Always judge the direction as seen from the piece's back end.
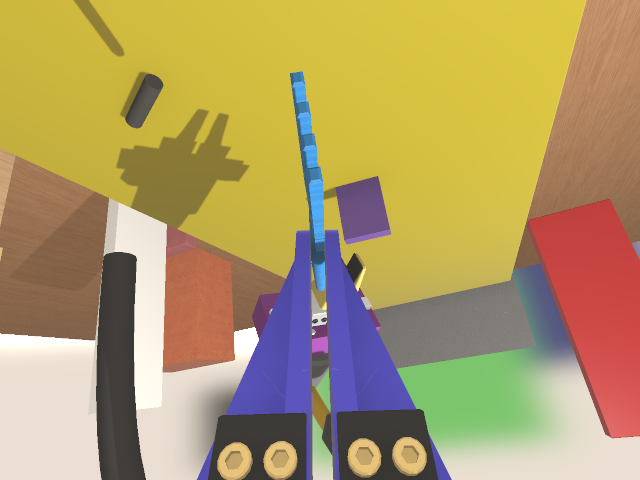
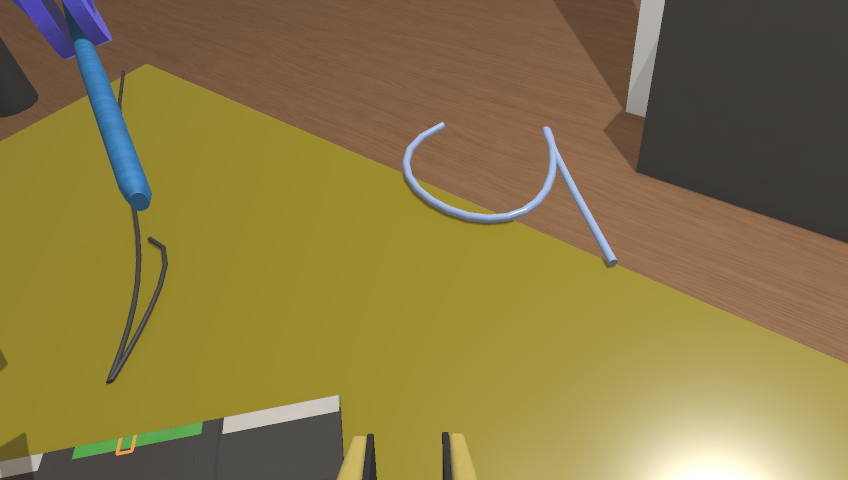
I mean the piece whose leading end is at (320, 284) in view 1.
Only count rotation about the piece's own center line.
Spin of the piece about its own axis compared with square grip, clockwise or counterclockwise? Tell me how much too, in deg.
8° counterclockwise
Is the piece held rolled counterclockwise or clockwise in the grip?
Counterclockwise
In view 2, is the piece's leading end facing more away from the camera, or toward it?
Toward
